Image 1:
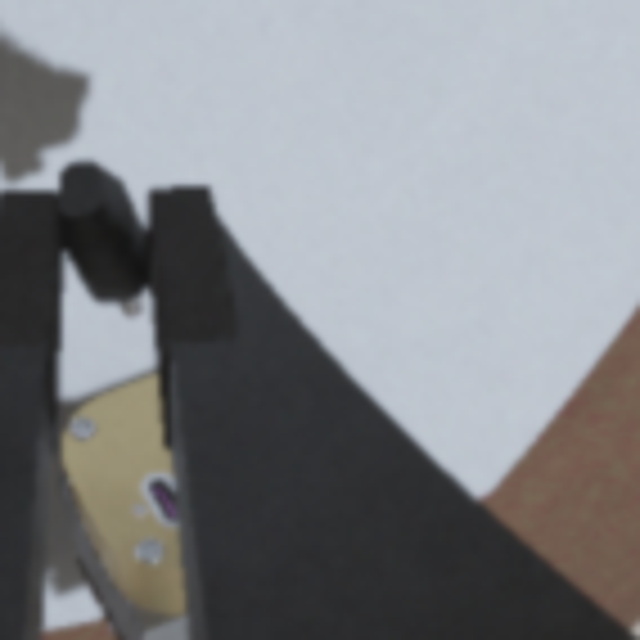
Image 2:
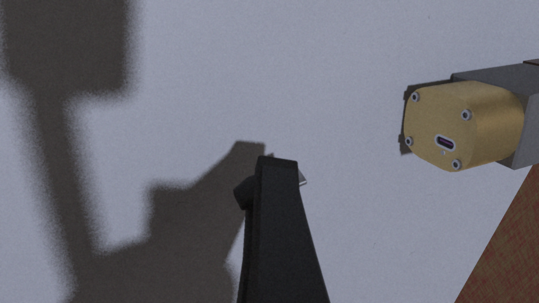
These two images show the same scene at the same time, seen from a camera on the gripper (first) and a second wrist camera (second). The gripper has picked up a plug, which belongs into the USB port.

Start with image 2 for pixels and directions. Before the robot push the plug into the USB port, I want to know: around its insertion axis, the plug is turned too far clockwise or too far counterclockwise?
Too far clockwise

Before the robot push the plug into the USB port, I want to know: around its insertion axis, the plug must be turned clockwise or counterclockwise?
Counterclockwise

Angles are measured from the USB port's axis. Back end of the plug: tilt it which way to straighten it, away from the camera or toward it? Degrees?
Toward the camera, 6°

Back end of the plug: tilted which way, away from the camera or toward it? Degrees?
Away from the camera, 6°

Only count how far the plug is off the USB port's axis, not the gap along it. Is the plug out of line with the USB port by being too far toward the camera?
No

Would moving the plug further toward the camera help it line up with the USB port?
Yes
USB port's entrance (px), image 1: (166, 499)
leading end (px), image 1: (132, 291)
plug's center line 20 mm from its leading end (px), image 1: (89, 207)
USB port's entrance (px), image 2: (444, 142)
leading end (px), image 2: (301, 174)
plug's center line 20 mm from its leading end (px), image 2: (249, 195)
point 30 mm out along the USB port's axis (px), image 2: (385, 156)
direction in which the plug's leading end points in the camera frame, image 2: [0.90, -0.33, 0.28]
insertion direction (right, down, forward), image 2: [0.91, -0.18, 0.37]
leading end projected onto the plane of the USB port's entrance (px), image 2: (443, 141)
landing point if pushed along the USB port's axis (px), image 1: (163, 495)
